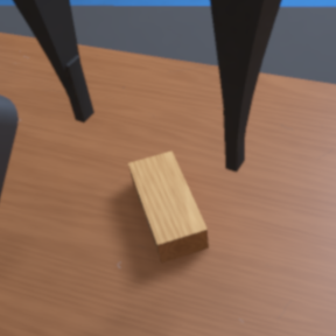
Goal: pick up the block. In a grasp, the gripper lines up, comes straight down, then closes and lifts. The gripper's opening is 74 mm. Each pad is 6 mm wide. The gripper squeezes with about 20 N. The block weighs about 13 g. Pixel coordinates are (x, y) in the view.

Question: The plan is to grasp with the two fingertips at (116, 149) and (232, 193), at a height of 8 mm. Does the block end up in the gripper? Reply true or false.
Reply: false
